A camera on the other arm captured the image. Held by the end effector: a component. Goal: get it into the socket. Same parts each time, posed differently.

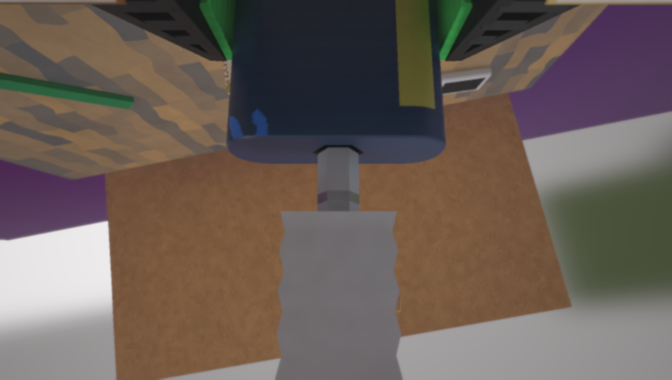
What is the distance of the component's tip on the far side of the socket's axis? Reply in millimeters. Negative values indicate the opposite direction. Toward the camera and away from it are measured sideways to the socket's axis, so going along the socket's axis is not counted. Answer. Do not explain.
0.0
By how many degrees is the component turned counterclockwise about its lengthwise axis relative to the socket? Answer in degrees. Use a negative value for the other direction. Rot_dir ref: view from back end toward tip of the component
0
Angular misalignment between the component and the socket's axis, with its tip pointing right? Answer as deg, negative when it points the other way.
0
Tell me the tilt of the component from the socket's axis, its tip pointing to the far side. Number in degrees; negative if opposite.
0
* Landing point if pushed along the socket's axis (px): (338, 152)
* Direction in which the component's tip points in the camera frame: [0.00, -0.98, 0.22]

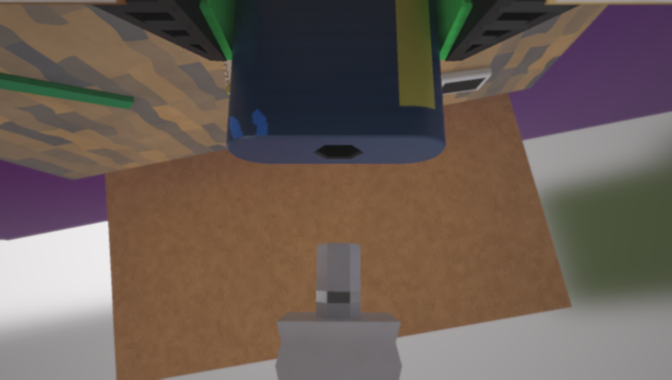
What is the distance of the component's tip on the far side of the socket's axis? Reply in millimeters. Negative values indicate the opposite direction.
-0.2
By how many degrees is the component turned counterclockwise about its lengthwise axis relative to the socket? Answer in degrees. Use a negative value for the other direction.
0
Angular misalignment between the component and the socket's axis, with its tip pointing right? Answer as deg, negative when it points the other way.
0
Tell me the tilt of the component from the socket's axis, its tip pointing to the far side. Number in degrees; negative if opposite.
0
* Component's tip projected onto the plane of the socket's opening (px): (338, 152)
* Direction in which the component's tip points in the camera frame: [0.00, -0.98, 0.21]

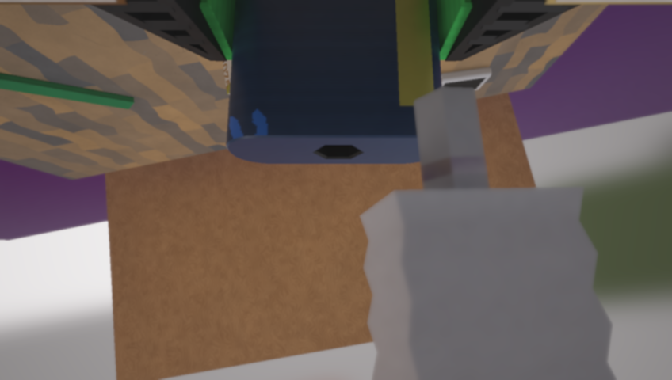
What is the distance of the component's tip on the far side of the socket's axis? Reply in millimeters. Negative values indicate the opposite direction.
-24.9
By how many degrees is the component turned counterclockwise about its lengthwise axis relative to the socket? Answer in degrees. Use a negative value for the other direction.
-9
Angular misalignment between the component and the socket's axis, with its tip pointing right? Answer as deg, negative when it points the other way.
-3
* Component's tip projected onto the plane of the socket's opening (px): (443, 80)
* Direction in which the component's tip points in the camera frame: [-0.06, -0.97, 0.22]

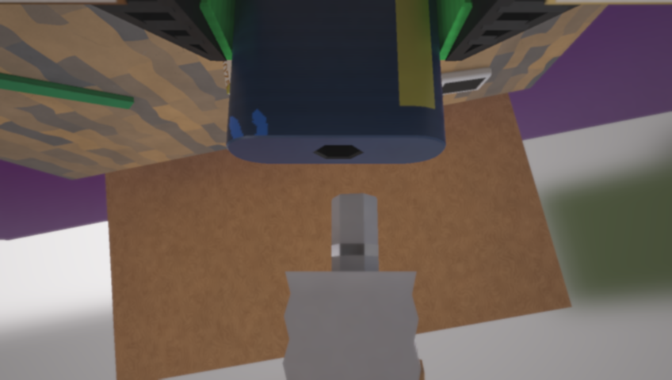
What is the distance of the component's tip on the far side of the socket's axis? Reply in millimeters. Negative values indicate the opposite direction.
-5.4
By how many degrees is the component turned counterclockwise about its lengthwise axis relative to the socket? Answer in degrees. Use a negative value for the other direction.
10
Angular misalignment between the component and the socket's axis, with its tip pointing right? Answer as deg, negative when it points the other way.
0
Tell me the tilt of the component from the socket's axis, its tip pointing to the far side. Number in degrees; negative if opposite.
0
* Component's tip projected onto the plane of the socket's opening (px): (353, 142)
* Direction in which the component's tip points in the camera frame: [0.00, -0.98, 0.22]

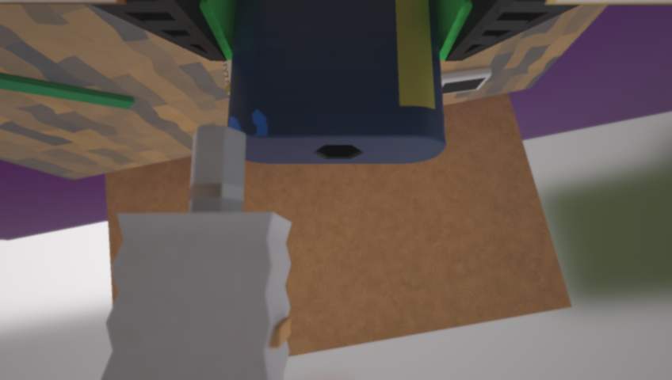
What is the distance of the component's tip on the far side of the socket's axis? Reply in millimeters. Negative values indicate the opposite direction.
-14.1
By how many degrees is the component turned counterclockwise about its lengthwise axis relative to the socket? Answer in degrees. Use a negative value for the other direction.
2
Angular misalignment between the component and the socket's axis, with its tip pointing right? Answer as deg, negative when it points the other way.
-1
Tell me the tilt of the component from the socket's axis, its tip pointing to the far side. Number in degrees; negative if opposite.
-2
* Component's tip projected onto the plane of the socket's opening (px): (220, 115)
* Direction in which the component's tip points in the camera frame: [0.00, -0.98, 0.18]

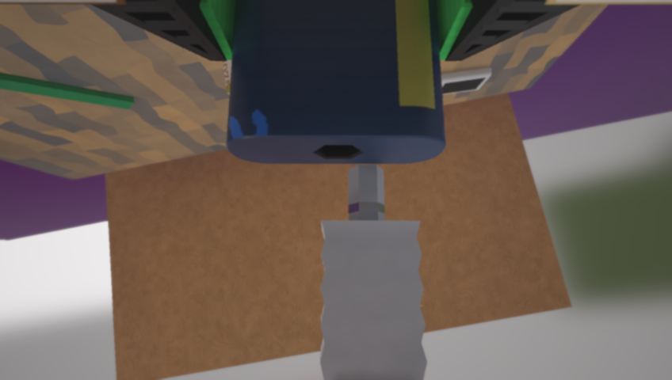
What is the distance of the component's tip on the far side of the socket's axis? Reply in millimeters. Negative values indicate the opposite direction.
10.8
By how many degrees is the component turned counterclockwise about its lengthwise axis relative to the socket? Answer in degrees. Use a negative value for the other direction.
-2
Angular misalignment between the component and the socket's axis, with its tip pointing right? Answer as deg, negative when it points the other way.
0
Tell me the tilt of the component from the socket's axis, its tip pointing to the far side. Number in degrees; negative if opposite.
0
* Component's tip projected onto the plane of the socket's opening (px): (365, 168)
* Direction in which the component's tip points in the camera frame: [0.00, -0.98, 0.22]

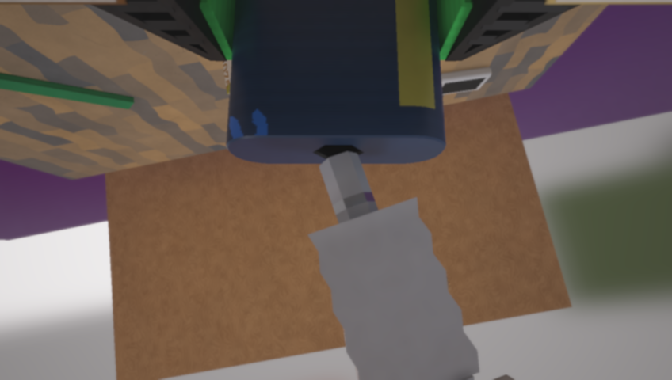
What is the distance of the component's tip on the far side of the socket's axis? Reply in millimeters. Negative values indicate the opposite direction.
0.0
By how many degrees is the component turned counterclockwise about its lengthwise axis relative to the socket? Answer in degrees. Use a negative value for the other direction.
0
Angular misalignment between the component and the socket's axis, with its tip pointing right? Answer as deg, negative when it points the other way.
-19
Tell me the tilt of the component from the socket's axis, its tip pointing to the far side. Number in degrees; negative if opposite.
-1
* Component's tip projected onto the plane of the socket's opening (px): (338, 152)
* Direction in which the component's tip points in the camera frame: [-0.33, -0.93, 0.19]

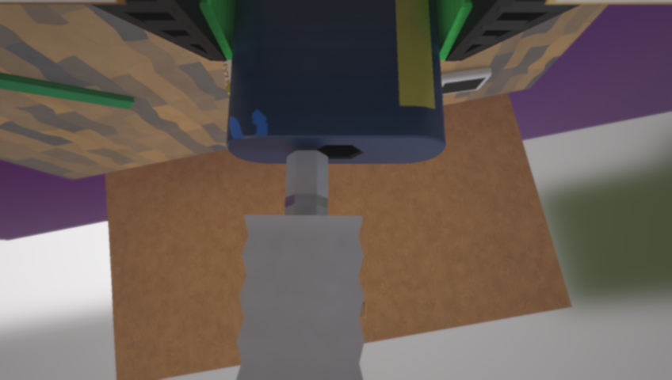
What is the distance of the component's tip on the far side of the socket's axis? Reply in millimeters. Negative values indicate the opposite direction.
-0.8
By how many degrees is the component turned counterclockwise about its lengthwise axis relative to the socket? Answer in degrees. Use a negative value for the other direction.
-2
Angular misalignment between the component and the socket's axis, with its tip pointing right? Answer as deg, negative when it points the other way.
0
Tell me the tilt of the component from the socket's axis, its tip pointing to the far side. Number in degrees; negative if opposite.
0
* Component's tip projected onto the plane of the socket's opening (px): (307, 150)
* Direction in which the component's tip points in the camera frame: [0.01, -0.97, 0.22]
